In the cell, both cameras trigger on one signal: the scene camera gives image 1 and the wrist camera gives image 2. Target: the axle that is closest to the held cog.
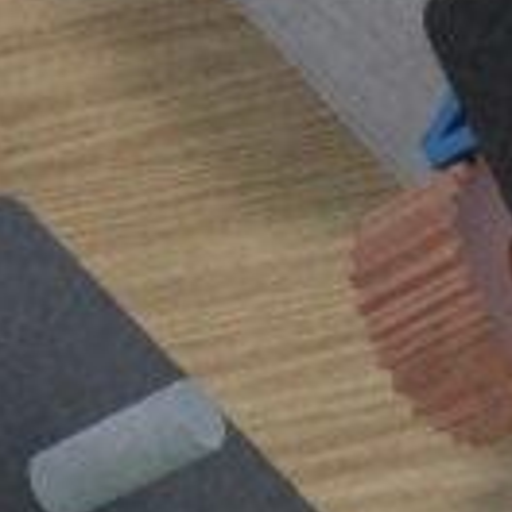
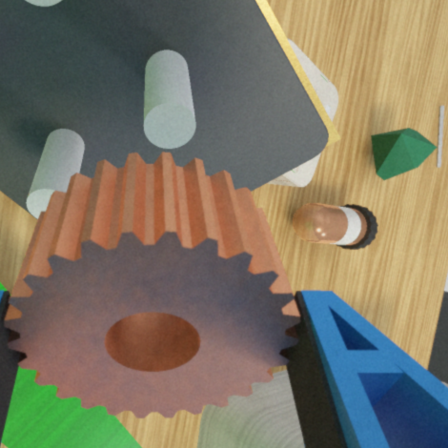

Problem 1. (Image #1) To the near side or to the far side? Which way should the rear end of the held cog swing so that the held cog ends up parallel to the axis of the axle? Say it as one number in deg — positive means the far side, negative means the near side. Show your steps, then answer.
Leading end at (433, 327)
10 mm back along its center line: (489, 299)
If it were straight, that would be at (492, 298)
The difference has a component of 2.5 px to the near side
At about 2.54 px/mm, that's 2.5 / 2.54 = 1.0 mm
Its rear end leans asin(1.0 / 10) = 6° that way, so its leading end points to the far side
=> 6
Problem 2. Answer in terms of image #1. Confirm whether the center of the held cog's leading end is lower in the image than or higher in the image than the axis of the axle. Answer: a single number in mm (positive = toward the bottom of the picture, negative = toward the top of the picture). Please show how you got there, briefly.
Leading end at (433, 327), axle at (200, 413)
Gap along the axis ≈ 41.3 mm
Pushed straight on, it lands at (213, 436)
Its miss has a component of 26.0 px toward the bottom of the picture
Scale that way ≈ 6.14 px/mm
Offset = 26.0 / 6.14 = 4.2 mm
=> 4.2
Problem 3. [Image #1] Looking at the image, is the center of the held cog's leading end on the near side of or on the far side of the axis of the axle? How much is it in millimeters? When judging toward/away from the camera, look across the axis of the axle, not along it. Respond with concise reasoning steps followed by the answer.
Image #1: leading end at (433, 327), axle at (200, 413)
Image #2: leading end at (152, 255), axle at (169, 126)
Let g be the gap along the axis, d the offset away from image #1's camera, and s the offset downward in image #1
s ≈ 4.2 mm
In image #1 it looks 36.5 mm out along the axis: 0.88 g + 0.47 d = 36.5
In image #2 it looks 21.3 mm out along the axis: 0.51 g + 0.86 d + 0.01 s = 21.3
Solving: g = 41.4 mm, d = 0.2 mm
=> far side, 0.2 mm
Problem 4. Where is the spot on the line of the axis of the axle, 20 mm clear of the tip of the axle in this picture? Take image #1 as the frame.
(303, 361)
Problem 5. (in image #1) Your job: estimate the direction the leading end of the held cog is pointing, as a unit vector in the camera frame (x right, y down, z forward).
[-0.63, 0.33, 0.70]
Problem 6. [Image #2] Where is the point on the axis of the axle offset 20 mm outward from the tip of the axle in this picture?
(172, 177)
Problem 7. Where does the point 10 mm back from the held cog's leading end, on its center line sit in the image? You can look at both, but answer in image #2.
(152, 299)
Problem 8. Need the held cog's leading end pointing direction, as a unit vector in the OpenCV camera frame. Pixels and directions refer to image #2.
[0.00, -0.60, 0.80]
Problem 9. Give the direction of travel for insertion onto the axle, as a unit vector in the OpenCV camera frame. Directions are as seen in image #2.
[0.00, -0.68, 0.73]
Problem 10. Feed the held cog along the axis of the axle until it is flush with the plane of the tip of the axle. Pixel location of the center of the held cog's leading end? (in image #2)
(152, 128)
